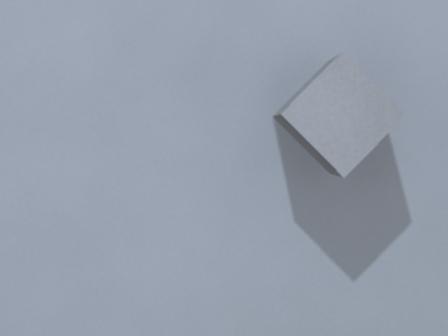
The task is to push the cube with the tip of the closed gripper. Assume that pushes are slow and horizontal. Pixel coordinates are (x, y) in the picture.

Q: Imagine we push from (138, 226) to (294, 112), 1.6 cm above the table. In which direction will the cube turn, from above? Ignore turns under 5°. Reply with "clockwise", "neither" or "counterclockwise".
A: clockwise
